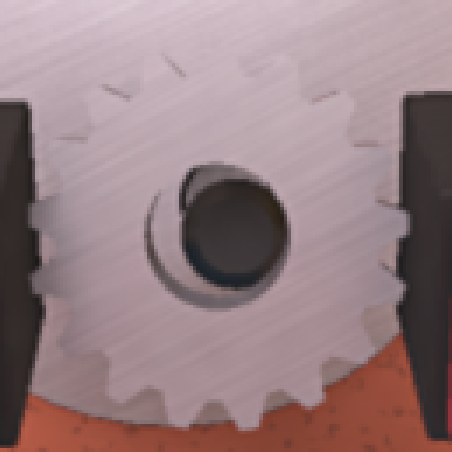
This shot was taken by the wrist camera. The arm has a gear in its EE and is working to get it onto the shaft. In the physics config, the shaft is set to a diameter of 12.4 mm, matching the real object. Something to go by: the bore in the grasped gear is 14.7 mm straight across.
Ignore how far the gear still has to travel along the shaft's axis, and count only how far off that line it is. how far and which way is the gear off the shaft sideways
2 mm left

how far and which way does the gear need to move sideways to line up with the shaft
2 mm right

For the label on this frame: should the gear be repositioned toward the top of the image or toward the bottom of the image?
Bottom
